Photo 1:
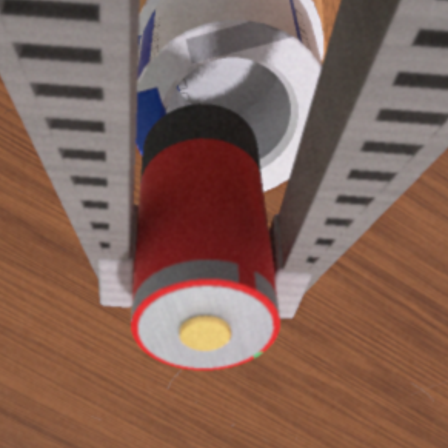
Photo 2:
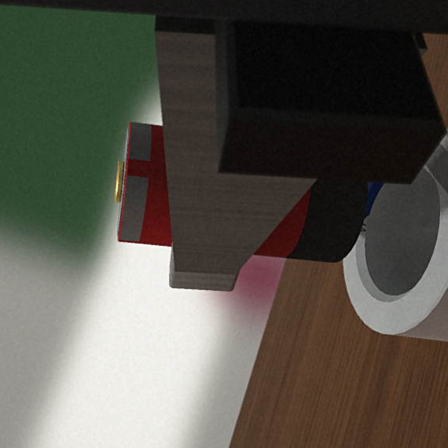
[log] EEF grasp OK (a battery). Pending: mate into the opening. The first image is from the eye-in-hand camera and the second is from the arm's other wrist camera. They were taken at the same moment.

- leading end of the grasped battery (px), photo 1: (199, 154)
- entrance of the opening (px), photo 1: (228, 121)
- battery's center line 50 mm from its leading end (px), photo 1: (205, 330)
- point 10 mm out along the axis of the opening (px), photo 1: (229, 146)
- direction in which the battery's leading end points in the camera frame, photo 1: [0.03, -0.79, 0.62]
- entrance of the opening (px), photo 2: (392, 229)
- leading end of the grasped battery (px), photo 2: (339, 206)
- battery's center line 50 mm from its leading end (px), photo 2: (122, 182)
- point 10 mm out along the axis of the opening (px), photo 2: (349, 223)
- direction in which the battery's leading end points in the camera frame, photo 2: [0.99, 0.10, 0.12]
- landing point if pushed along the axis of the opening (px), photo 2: (381, 212)
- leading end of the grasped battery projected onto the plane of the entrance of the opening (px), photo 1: (200, 128)
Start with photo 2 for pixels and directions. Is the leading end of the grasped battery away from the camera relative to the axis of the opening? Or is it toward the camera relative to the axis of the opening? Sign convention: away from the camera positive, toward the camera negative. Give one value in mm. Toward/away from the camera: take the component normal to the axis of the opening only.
6
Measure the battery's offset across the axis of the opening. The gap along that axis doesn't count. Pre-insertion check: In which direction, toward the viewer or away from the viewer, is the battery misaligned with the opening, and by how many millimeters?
Away from the viewer, 6 mm
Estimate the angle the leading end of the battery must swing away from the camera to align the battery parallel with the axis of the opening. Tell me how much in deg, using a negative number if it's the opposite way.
0.3
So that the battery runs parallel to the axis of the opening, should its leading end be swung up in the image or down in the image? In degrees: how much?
down, 2.0°
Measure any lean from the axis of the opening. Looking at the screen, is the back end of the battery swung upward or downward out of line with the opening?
downward
